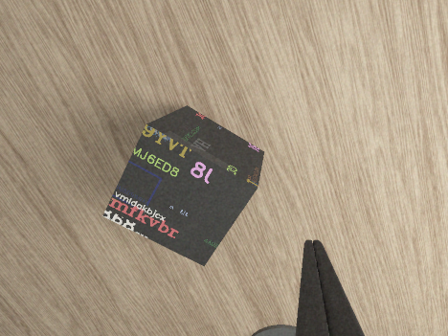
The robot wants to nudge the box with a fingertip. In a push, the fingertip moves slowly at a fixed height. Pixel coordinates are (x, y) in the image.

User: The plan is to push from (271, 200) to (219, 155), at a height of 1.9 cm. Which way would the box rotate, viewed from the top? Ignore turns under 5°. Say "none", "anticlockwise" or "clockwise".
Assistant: anticlockwise
